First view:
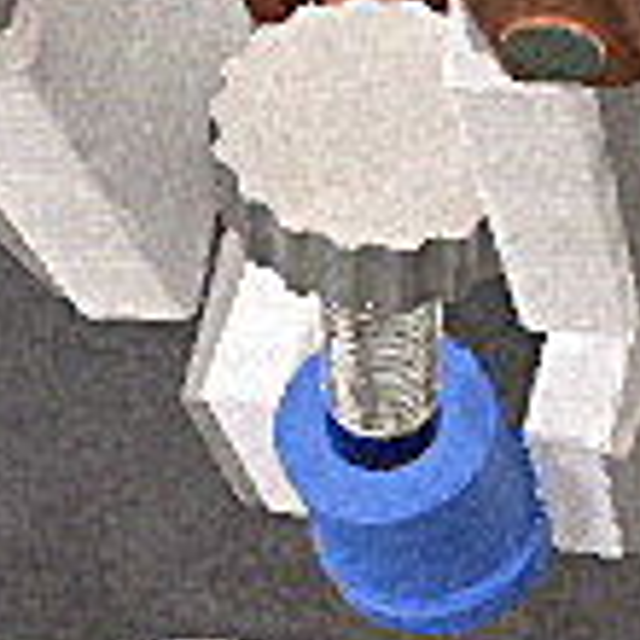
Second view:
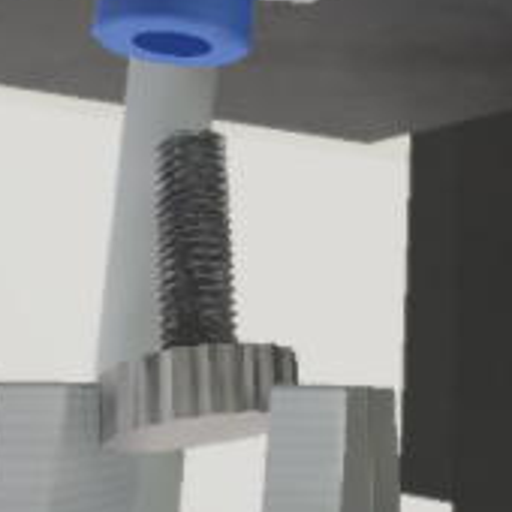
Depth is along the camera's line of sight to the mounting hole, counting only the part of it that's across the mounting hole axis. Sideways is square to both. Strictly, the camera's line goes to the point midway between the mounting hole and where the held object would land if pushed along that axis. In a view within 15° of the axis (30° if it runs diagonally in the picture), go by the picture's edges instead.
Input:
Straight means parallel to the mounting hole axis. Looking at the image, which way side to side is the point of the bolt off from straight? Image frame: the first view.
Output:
Left
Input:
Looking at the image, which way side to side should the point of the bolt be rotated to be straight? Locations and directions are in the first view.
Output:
Right
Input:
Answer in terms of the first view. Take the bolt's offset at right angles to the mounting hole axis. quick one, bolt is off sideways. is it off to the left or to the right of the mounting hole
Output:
to the right
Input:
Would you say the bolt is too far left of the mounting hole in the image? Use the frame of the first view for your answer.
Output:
No
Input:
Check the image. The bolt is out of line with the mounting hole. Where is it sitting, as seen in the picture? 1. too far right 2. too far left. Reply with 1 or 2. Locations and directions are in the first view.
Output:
1
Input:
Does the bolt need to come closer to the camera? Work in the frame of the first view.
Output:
No.
